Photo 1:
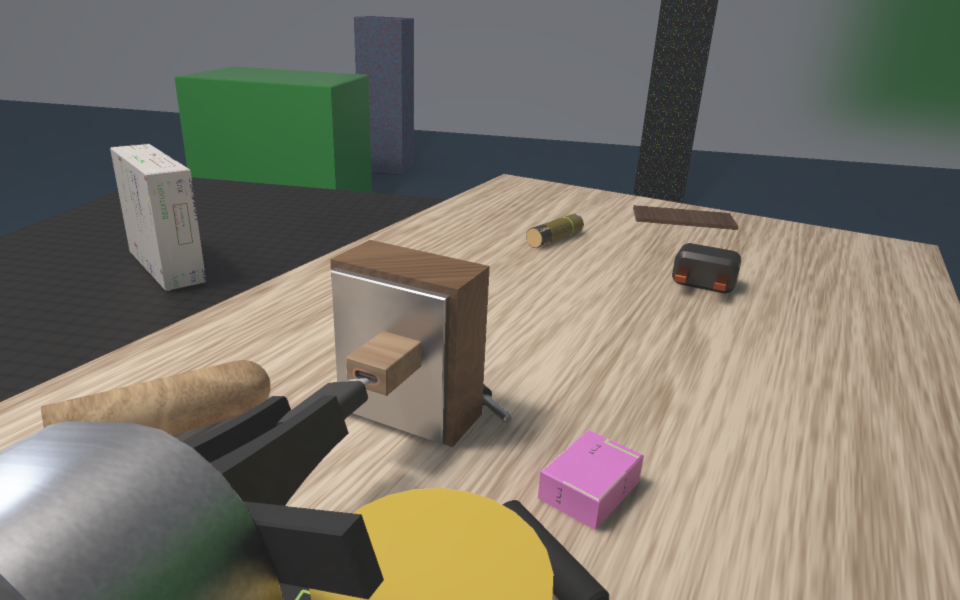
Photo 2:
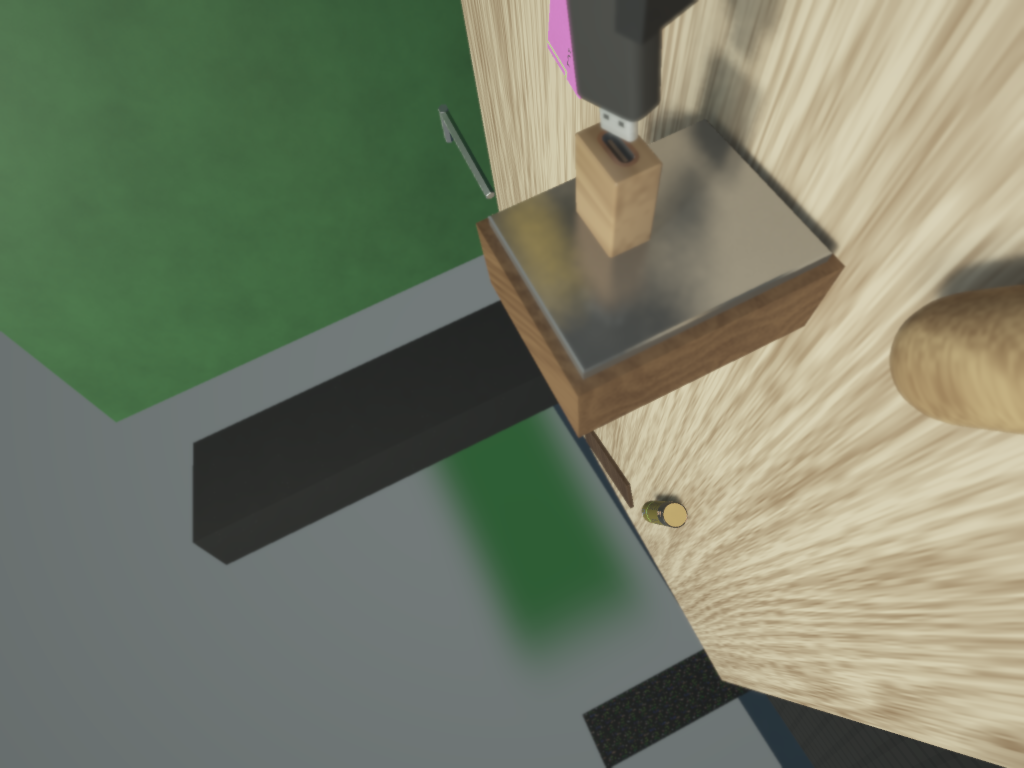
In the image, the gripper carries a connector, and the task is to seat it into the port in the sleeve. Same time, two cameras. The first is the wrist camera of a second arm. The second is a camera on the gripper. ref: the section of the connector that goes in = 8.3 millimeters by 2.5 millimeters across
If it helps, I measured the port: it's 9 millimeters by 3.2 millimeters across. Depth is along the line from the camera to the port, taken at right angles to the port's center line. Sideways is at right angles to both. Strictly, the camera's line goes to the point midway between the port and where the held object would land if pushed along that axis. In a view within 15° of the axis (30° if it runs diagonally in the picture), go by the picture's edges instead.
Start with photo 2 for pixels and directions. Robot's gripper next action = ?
Swing the connector's tail end 5.5° to the right, pivoting on its tip. Turn it 18.1° clockwise, as seen from its tail end. Then guide it straight in.
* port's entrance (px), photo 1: (366, 376)
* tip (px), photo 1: (359, 382)
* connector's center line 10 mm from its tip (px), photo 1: (342, 395)
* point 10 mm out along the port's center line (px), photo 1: (347, 391)
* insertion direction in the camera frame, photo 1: [0.44, -0.36, 0.83]
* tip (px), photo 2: (619, 131)
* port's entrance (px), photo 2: (617, 147)
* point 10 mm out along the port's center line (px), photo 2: (621, 102)
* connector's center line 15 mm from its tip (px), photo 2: (615, 55)
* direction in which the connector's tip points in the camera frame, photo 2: [0.21, 0.44, 0.87]
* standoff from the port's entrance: 3.7 mm
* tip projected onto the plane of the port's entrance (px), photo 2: (618, 147)
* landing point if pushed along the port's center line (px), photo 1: (366, 376)
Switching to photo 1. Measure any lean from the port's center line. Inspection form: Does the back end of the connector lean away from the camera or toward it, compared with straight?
The back end leans 5.7° toward the camera.
